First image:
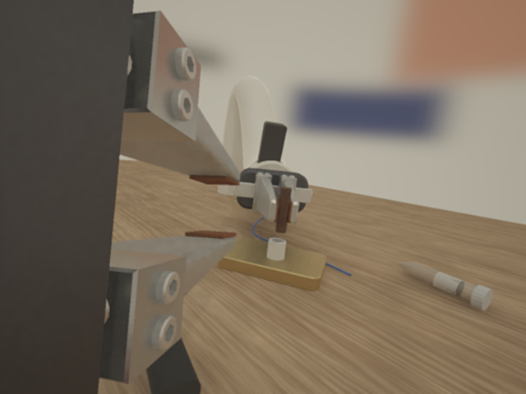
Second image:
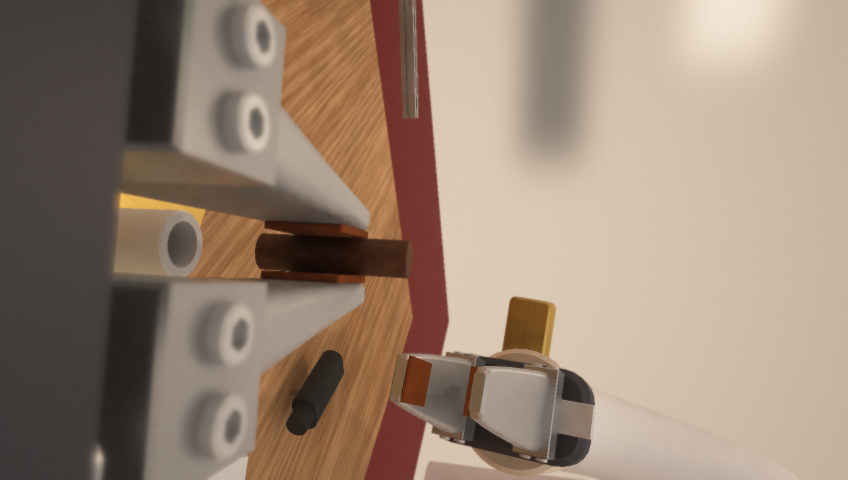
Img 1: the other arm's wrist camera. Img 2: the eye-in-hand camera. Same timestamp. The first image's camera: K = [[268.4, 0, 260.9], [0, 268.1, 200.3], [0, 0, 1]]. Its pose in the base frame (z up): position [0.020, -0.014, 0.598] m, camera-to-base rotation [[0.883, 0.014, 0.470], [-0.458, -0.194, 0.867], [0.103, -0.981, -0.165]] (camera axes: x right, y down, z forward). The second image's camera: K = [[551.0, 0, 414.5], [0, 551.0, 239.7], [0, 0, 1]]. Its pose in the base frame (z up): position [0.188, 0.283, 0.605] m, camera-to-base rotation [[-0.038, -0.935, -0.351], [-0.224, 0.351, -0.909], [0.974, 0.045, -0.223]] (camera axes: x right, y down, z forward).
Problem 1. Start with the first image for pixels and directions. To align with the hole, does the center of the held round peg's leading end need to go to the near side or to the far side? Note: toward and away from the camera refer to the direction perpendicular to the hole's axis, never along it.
far side

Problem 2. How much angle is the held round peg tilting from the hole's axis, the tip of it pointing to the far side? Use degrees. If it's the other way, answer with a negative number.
+3.3

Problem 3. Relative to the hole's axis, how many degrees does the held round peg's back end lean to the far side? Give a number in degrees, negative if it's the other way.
-3.3

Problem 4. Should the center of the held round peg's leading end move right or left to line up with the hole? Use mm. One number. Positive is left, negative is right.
+1.9

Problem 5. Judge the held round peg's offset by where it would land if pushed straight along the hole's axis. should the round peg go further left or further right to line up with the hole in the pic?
further left
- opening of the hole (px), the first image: (277, 240)
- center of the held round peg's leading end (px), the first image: (280, 231)
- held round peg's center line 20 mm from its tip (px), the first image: (283, 208)
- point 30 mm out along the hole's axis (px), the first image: (281, 207)
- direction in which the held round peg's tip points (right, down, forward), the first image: [-0.10, 0.97, 0.22]
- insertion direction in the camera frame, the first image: [-0.10, 0.98, 0.16]
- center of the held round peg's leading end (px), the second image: (263, 251)
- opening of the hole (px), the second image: (182, 244)
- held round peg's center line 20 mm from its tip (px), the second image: (340, 255)
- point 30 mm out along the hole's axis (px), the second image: (304, 250)
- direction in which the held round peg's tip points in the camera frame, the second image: [-0.98, -0.05, 0.17]
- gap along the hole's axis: 12.5 mm
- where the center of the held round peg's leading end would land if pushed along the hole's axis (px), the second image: (218, 248)
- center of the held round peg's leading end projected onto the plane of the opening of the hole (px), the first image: (279, 245)

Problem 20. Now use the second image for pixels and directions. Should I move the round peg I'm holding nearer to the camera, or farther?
I should move it nearer.

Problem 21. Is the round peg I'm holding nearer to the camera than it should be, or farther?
It's farther than it should be.

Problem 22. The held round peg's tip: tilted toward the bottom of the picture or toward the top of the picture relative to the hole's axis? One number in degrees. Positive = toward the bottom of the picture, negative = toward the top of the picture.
-0.1

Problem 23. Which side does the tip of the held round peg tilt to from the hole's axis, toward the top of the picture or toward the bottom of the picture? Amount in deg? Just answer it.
up, 0.1 degrees
